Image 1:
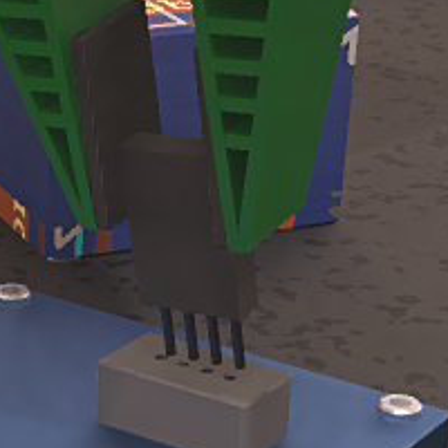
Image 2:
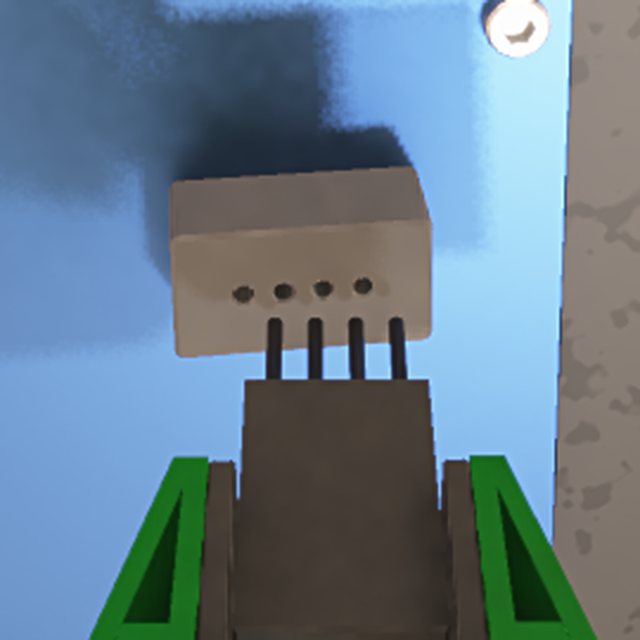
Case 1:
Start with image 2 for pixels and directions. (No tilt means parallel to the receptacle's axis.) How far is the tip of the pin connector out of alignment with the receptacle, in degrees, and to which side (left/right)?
6 degrees, right

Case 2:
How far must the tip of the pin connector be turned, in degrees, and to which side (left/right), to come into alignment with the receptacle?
6 degrees, left

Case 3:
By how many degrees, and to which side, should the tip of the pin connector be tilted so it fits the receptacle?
6° to the left

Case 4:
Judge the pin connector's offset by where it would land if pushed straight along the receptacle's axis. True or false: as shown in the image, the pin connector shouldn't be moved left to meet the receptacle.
False

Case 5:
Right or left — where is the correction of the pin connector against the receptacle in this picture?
Left

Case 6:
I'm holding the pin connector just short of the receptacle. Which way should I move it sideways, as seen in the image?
Left.

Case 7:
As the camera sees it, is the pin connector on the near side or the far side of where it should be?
the far side

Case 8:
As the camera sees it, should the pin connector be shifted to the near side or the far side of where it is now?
the near side

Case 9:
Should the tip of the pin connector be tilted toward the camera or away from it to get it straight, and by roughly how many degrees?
Away from the camera, 8°

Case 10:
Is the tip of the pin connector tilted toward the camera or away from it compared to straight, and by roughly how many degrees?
Toward the camera, 8°
